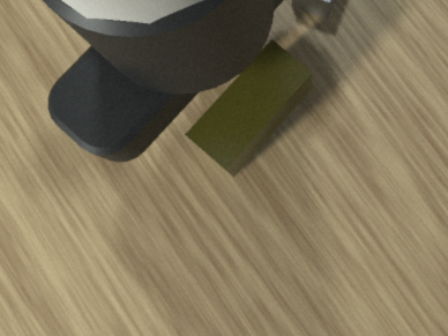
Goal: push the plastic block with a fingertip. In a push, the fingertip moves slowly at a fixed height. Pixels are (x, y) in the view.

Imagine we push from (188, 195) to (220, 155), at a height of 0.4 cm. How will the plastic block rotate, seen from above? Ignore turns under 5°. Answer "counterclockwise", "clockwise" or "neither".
neither
